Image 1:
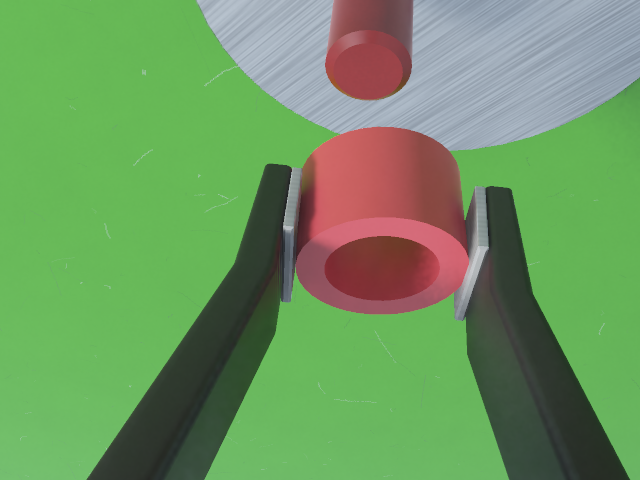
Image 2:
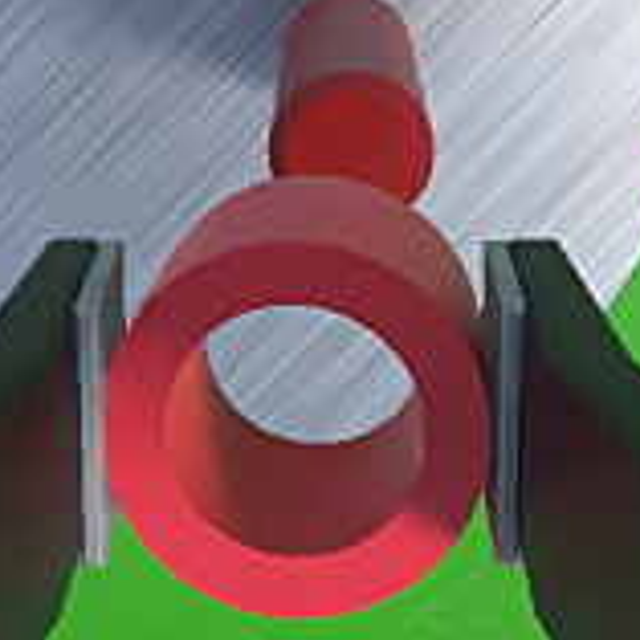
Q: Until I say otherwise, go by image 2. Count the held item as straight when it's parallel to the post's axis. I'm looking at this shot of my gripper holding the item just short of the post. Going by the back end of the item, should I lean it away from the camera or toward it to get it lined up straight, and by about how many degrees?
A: Away from the camera, 3.8°
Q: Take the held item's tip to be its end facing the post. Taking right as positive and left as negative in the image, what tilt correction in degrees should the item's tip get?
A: -3.8°
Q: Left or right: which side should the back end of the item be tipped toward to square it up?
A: Right
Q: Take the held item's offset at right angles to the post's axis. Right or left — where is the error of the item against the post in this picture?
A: Left
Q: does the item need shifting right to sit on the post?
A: yes
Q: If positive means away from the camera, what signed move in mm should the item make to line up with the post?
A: -5 mm
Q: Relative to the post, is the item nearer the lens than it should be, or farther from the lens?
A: Farther
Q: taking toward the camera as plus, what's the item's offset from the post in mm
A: -5 mm
